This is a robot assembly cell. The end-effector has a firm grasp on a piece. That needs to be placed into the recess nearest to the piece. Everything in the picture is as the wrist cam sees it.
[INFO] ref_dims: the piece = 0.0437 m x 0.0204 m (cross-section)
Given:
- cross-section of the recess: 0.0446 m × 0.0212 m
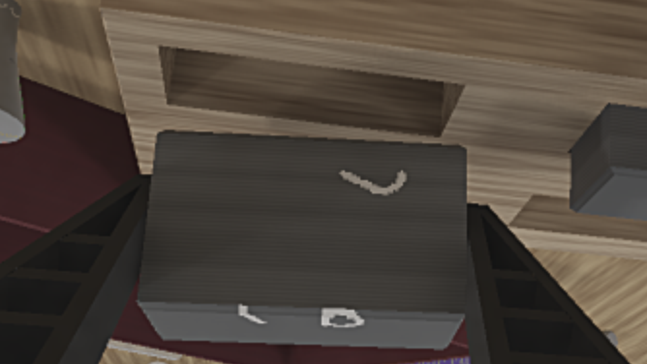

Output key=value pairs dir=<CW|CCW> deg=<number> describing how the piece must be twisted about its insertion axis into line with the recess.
dir=CW deg=4

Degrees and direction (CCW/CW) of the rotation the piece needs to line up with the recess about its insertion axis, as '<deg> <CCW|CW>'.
4 CW

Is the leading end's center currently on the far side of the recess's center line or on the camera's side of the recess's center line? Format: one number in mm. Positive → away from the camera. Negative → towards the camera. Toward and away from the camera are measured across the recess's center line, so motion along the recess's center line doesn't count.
+0.6

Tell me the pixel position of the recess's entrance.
(310, 95)

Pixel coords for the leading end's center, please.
(314, 160)

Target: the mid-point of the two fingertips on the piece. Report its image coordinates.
(313, 212)

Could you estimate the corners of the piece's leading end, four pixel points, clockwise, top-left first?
(165, 129), (459, 144), (444, 188), (180, 175)

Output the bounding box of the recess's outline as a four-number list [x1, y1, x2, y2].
[157, 45, 466, 137]

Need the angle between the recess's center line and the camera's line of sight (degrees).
66°

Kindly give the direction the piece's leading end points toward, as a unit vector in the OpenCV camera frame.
[0.02, -0.93, 0.36]

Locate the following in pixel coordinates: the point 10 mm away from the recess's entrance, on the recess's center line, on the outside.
(303, 155)

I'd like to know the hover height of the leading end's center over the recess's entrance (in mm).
10.5 mm

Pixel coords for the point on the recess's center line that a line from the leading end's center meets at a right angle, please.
(303, 158)

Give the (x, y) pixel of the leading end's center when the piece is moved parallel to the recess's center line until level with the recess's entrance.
(320, 97)
